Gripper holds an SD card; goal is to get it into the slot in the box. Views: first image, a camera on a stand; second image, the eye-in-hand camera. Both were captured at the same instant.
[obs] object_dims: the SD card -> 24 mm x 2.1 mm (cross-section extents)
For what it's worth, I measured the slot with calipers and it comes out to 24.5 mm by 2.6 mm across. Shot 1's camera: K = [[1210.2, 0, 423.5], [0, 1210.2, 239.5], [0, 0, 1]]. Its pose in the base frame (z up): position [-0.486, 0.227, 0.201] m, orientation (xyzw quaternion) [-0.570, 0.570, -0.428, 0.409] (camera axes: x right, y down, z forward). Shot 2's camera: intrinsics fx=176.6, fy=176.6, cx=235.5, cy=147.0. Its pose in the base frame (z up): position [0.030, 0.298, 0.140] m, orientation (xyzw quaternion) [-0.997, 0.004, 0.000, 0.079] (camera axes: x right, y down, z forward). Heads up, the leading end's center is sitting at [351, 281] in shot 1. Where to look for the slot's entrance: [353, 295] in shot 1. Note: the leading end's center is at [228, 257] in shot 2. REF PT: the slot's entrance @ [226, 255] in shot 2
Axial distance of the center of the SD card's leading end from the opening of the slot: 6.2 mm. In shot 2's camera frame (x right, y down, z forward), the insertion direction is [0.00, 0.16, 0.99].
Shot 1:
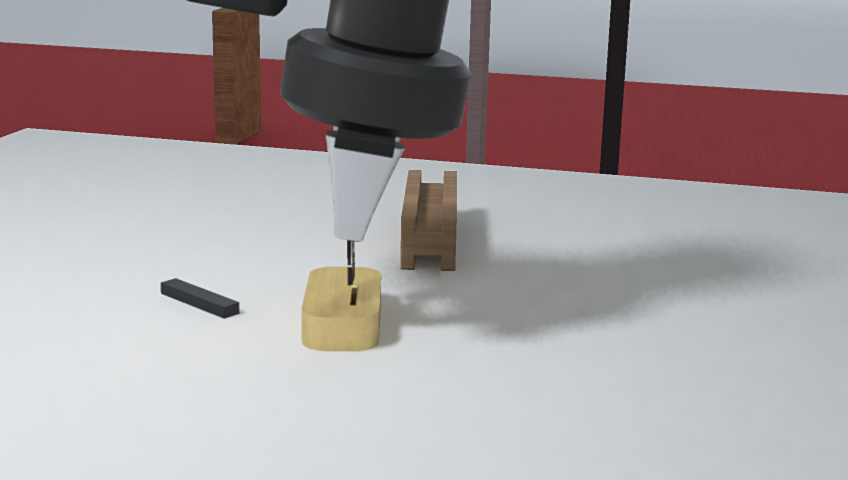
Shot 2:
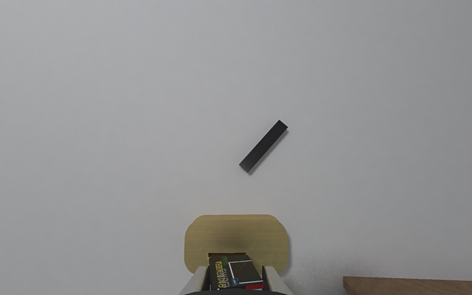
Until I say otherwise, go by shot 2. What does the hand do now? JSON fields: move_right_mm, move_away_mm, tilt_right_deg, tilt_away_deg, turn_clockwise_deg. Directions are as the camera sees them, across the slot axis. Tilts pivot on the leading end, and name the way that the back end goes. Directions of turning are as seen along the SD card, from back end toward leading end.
{"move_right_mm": -1.2, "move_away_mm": 1.3, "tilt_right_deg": -10, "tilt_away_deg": 3, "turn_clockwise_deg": 0}
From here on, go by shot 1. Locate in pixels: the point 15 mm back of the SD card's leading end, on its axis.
[350, 247]
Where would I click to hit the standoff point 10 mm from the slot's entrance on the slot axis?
[353, 274]
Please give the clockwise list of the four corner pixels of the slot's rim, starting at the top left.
[352, 286], [357, 286], [355, 304], [349, 304]
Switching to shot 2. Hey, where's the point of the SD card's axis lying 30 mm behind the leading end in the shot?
[237, 286]
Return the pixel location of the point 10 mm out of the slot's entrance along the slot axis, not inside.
[226, 262]
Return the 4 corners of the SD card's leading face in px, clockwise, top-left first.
[208, 257], [247, 254], [247, 258], [208, 261]
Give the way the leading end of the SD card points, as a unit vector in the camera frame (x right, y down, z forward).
[-0.17, 0.18, 0.97]
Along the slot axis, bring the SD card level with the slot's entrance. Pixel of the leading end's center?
[229, 253]
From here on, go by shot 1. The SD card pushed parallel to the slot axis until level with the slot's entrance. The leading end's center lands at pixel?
[351, 294]
